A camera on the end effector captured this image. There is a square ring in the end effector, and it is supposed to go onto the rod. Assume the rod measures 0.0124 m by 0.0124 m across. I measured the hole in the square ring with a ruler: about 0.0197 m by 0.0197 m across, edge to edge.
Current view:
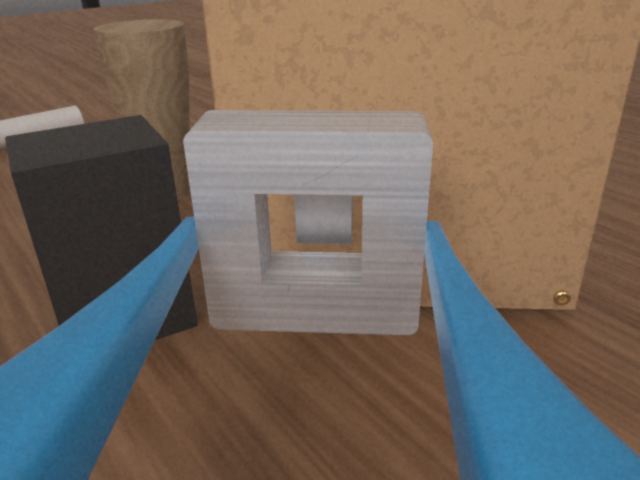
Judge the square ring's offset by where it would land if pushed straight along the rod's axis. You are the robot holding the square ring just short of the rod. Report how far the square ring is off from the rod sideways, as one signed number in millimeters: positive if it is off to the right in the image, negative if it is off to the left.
-1.9 mm

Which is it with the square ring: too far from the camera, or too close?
Too close to the camera, 4.0 mm.

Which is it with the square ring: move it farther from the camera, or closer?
Move it farther from the camera, 4.0 mm.
